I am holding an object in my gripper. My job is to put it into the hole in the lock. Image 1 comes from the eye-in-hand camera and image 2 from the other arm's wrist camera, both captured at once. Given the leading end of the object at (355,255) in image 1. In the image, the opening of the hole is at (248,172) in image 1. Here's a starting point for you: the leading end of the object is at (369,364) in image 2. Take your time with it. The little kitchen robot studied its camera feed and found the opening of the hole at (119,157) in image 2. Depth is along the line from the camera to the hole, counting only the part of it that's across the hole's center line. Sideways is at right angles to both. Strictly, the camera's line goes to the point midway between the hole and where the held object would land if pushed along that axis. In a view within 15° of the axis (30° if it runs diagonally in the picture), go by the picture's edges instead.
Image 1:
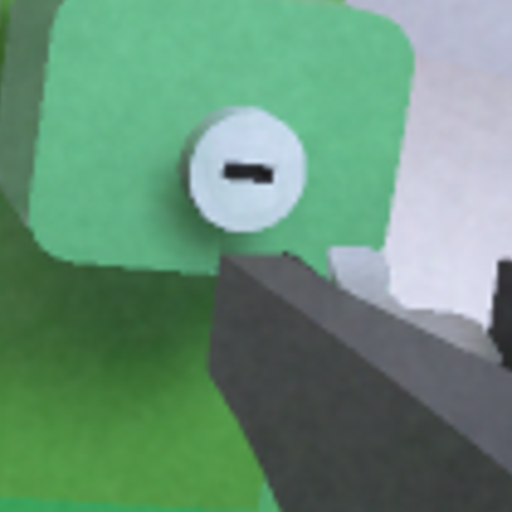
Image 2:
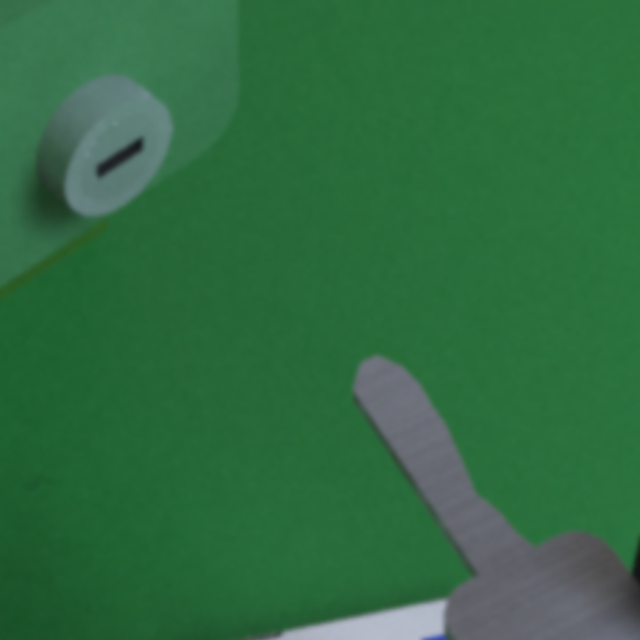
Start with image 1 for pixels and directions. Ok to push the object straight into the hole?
Not yet. Swing the object's rear end 16° to the right, pivoting on its tip. Turn it 3° clockwise, as seen from its rear end. Move the object 1 mm toward the top of the picture. Then slide it straight in.
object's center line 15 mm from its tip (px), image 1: (366,283)
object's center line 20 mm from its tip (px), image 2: (453,485)
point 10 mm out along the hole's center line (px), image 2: (167,196)
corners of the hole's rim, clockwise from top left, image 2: (95,165), (142,135), (143,150), (97,180)
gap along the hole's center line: 48 mm
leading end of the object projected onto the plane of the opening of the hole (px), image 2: (120,161)
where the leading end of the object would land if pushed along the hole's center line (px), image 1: (247,177)
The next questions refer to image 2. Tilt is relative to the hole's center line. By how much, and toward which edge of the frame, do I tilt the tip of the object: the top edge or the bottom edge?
14° toward the bottom edge
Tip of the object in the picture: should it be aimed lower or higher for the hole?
lower
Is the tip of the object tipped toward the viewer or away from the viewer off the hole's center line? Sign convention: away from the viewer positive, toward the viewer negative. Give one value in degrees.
8
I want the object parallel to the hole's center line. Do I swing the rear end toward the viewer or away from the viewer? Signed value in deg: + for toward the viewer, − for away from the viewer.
-8
